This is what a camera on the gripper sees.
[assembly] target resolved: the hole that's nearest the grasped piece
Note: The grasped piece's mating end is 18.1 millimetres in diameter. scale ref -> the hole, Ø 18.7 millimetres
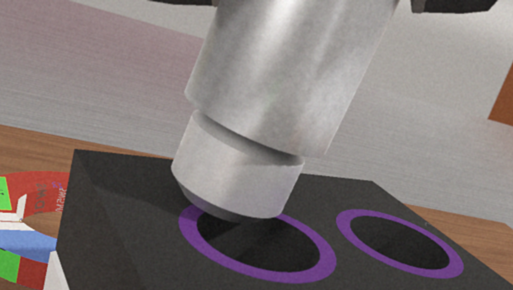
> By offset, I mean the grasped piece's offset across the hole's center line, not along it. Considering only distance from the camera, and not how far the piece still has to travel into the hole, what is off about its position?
It is too far from the camera
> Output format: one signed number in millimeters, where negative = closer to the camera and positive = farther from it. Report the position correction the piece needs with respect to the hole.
-6.8
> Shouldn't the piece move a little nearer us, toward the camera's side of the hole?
Yes
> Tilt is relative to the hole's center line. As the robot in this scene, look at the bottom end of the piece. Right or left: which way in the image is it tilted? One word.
left
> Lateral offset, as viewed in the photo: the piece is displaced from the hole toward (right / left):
Left
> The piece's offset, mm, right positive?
-7.0 mm
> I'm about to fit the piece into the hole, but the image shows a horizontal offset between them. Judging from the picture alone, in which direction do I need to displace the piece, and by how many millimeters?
Right, 7.0 mm.
